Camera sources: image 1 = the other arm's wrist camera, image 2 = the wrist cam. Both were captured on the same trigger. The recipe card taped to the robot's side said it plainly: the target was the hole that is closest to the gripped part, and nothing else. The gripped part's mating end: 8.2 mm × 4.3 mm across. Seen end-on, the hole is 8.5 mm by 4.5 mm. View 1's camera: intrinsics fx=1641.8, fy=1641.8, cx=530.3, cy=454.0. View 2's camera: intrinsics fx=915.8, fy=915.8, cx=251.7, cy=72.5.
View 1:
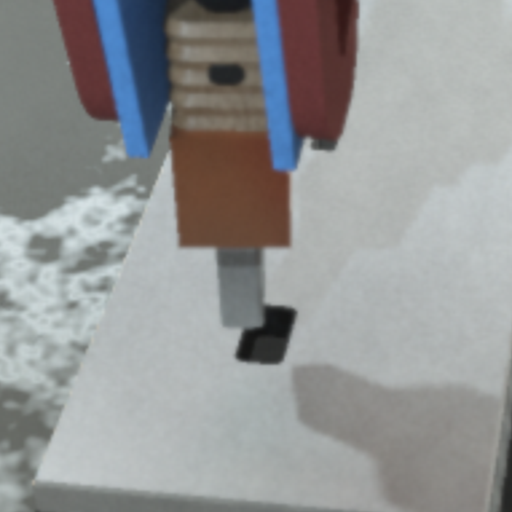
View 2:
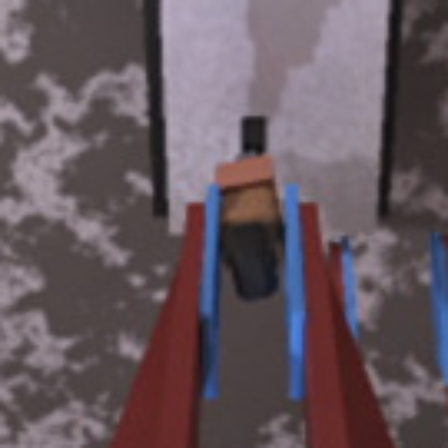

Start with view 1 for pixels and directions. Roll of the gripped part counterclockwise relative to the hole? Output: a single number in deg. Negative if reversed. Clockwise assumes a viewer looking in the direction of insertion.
11
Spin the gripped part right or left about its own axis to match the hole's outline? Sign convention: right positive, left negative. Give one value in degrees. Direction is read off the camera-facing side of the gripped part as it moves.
-11
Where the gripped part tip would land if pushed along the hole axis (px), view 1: [250, 358]
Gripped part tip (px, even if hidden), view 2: [249, 170]
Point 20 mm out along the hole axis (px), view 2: [254, 184]
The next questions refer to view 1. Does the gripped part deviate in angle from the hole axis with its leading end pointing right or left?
Left
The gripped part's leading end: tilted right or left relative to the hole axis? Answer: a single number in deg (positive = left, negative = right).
3
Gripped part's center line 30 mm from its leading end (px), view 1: [227, 31]
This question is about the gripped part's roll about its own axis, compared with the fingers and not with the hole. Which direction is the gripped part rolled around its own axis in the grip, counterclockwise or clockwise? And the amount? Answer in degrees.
Counterclockwise, 11°
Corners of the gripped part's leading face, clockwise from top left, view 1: [225, 284], [264, 283], [262, 327], [221, 327]
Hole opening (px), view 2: [254, 136]
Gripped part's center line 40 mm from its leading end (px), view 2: [252, 264]
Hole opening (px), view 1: [266, 333]
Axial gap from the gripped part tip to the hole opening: 7.5 mm
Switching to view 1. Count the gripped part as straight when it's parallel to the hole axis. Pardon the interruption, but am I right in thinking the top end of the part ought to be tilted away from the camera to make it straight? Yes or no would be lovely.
No
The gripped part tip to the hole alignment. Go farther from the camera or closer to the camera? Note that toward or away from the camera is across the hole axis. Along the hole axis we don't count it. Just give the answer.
Farther
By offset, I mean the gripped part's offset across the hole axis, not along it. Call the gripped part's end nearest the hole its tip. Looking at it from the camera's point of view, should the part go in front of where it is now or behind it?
behind
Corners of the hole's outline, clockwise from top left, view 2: [243, 117], [265, 117], [264, 154], [243, 154]
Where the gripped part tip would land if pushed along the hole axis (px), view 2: [249, 153]
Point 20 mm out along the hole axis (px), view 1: [250, 183]
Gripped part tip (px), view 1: [243, 305]
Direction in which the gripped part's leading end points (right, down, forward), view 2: [-0.01, -0.27, 0.96]
